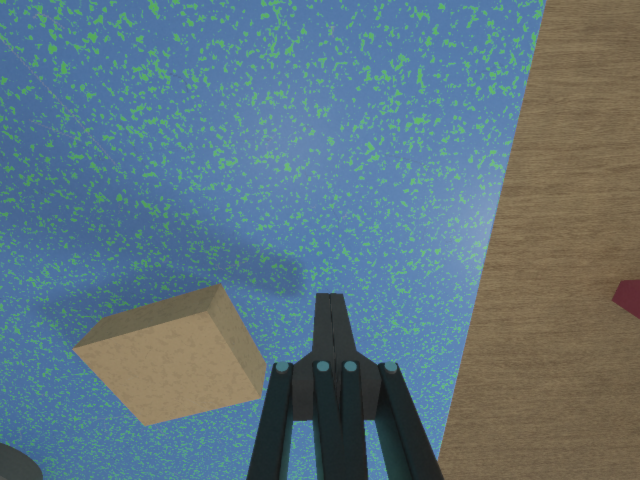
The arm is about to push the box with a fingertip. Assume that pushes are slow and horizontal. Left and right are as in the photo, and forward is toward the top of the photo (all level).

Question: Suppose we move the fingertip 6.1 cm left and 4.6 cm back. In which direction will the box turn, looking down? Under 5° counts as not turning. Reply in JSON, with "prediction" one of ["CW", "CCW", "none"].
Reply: {"prediction": "CW"}
